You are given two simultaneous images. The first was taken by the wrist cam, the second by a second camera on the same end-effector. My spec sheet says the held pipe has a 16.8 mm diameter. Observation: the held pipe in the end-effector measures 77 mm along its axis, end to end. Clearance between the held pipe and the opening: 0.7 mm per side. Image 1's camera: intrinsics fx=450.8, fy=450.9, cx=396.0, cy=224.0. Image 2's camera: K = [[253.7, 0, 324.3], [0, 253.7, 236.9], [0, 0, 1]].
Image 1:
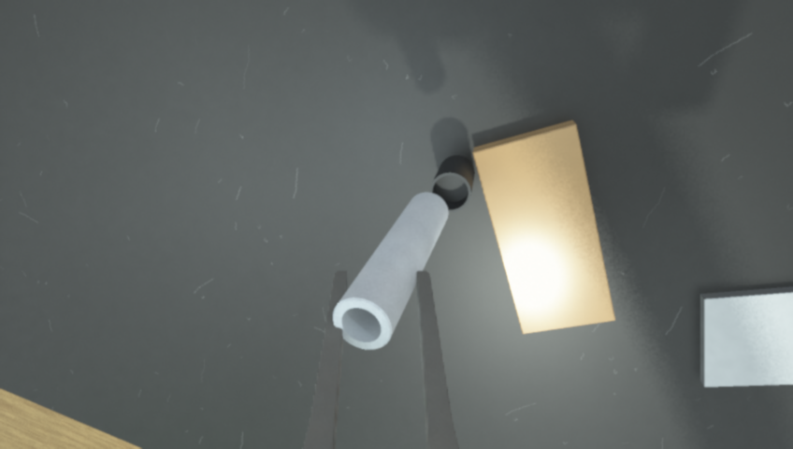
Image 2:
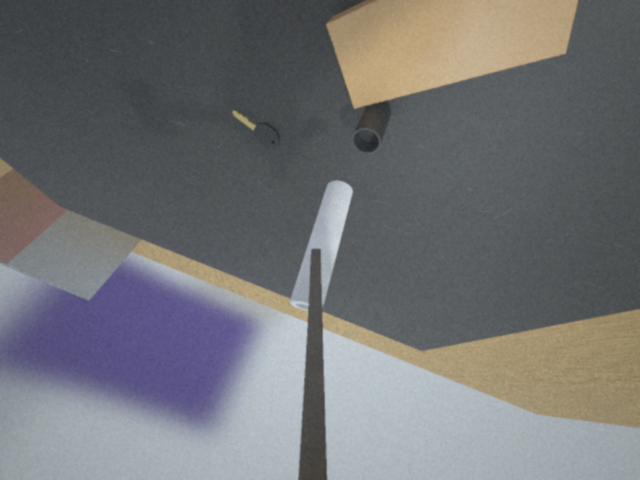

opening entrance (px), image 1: (450, 192)
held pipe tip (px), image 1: (428, 211)
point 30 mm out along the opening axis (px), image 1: (443, 213)
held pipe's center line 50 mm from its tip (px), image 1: (391, 273)
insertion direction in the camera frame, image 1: [0.21, -0.37, 0.91]
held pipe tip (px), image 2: (339, 189)
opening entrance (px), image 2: (366, 141)
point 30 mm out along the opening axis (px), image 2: (355, 169)
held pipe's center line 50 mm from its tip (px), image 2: (319, 259)
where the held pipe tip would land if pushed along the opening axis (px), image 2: (357, 146)
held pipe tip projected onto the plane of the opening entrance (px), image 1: (441, 180)
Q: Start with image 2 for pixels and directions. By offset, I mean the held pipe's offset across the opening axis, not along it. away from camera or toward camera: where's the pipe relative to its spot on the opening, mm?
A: away from camera, 7 mm
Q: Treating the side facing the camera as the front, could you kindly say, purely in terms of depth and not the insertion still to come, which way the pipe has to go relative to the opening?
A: Toward the front
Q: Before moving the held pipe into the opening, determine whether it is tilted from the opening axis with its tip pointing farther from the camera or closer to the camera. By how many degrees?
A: closer, 4°
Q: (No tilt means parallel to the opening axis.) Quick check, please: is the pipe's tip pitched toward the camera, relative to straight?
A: Yes
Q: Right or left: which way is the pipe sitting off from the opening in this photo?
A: left
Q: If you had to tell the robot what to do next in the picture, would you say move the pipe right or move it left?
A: I'd say move it right.
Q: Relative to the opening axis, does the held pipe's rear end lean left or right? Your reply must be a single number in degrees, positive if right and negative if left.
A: 5
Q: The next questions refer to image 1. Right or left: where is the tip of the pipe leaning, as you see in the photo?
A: right
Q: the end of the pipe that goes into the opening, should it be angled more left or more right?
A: left
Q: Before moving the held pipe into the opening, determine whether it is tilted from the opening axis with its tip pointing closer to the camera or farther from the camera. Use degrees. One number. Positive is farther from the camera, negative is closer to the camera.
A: -5
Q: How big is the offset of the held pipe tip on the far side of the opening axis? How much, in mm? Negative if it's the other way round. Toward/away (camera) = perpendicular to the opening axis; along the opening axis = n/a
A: -4
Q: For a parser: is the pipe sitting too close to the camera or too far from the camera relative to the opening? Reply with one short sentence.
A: It is too close to the camera.
